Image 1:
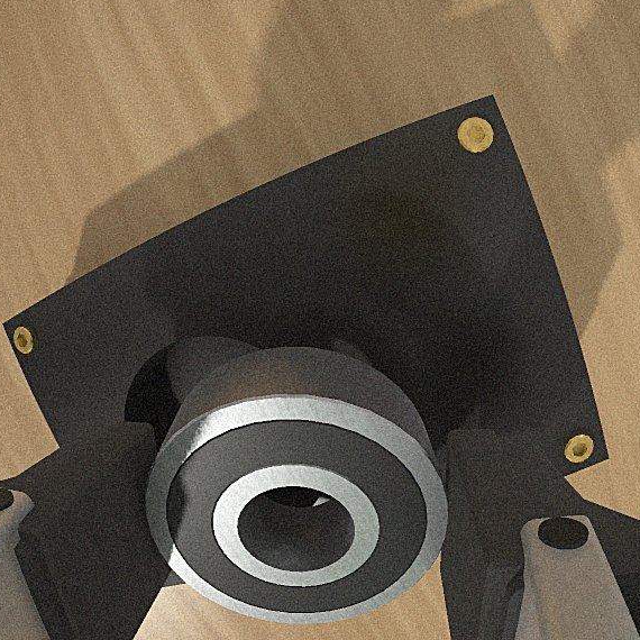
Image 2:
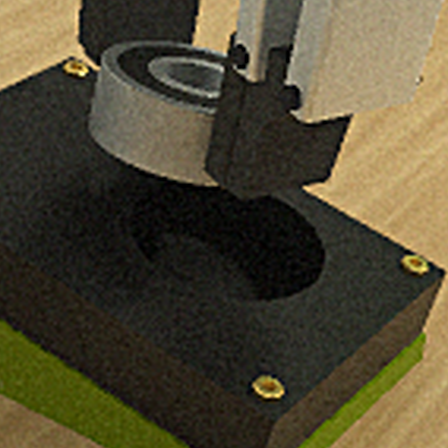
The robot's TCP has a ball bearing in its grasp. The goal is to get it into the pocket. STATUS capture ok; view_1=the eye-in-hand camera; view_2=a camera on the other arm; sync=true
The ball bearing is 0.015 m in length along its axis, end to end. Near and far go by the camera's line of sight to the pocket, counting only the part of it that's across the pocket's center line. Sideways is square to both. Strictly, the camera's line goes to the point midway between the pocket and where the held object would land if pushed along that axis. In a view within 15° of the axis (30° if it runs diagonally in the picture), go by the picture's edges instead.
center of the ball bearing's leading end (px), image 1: (298, 469)
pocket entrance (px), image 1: (220, 444)
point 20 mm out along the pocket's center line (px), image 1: (180, 499)
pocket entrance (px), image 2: (228, 236)
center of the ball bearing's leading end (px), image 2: (185, 143)
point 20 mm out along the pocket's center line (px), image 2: (250, 158)
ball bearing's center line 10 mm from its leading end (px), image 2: (196, 99)
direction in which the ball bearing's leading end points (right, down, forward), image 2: [-0.21, 0.85, 0.48]
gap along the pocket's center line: 12.4 mm
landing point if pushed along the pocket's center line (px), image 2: (174, 191)
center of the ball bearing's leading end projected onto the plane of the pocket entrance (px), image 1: (311, 436)
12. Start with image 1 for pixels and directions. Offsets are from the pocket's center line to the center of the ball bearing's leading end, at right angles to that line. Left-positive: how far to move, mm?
13.7 mm
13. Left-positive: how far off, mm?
-13.7 mm
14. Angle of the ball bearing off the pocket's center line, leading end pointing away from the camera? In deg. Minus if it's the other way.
-1.4
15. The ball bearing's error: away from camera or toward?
Toward the camera.
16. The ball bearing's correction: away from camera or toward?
Away from the camera.
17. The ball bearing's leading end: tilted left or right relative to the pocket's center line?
left
